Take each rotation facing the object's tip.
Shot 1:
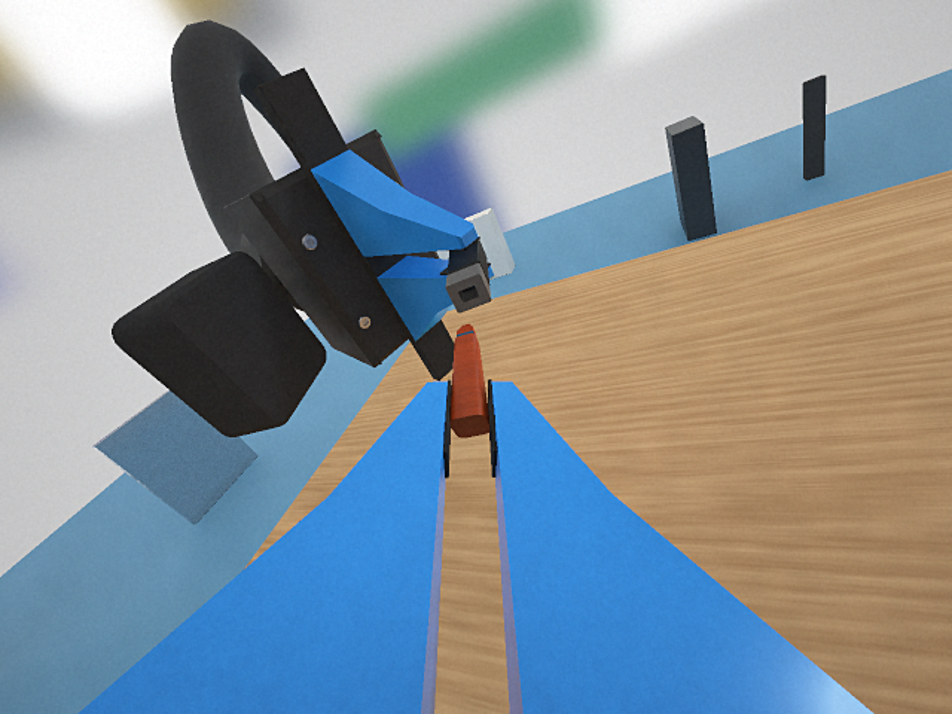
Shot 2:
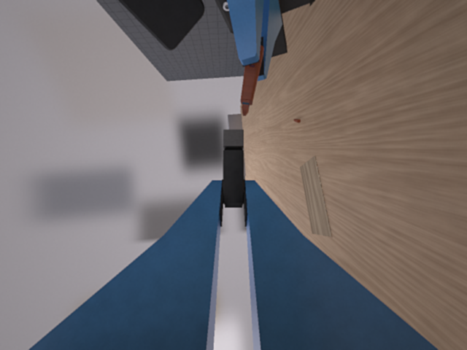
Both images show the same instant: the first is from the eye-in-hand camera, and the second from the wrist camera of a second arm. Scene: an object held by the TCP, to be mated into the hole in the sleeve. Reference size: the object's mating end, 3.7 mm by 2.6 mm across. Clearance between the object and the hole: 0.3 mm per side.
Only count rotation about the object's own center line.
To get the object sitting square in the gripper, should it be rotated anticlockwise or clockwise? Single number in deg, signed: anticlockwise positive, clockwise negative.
18
